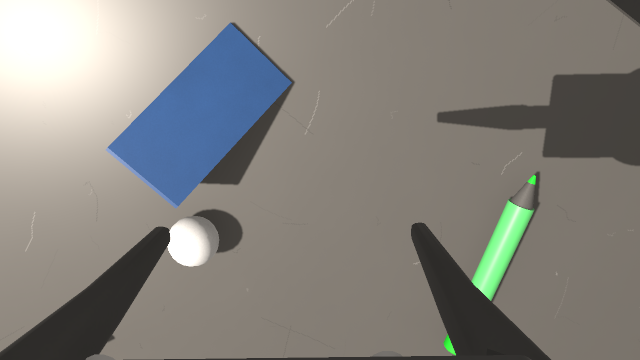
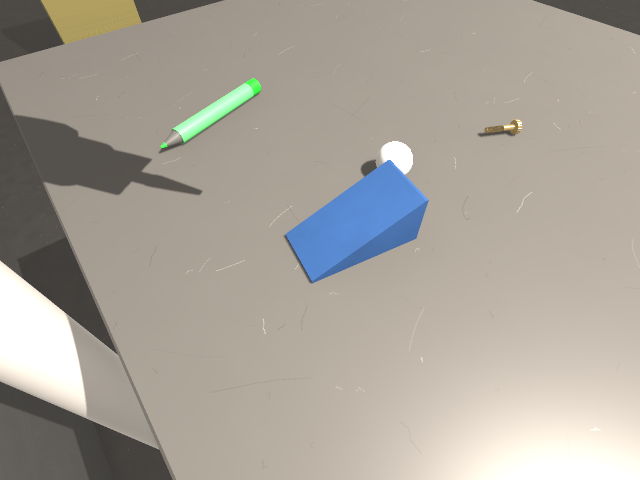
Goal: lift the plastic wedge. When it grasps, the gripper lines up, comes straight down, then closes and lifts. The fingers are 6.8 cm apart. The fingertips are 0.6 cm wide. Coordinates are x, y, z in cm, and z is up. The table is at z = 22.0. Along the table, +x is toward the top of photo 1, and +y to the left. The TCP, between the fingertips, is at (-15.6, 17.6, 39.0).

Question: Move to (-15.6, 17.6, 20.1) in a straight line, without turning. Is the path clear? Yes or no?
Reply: No
